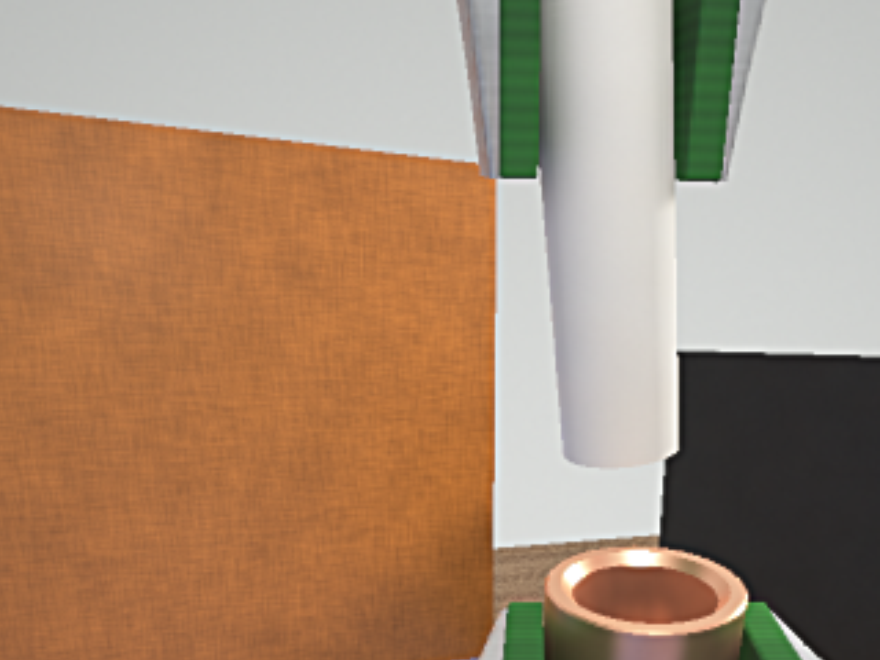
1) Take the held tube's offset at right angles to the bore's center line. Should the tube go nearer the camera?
Yes
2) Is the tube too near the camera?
No
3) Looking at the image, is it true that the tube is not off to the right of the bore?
Yes
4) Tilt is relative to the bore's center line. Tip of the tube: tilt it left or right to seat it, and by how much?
Left by 6.1°
